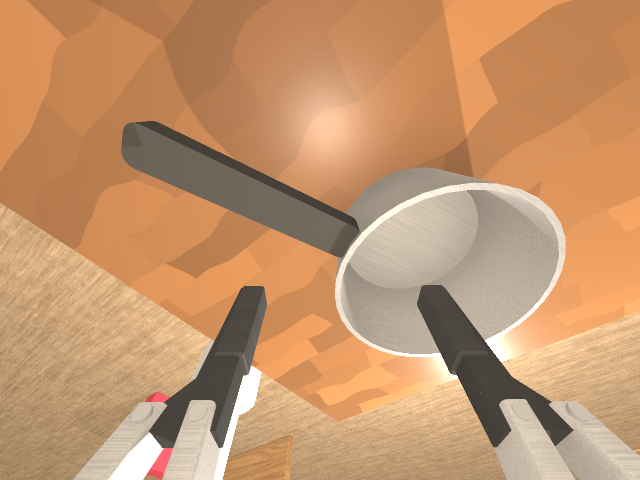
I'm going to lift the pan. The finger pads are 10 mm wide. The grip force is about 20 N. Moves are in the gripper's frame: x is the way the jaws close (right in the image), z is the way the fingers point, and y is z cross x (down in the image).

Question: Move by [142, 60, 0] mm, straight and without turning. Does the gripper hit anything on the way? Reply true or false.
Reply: false

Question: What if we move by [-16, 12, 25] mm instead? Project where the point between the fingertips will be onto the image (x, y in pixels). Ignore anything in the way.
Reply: [311, 281]

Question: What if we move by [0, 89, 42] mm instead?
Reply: [333, 340]

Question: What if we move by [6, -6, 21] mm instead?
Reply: [351, 259]

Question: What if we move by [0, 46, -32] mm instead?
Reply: [343, 419]
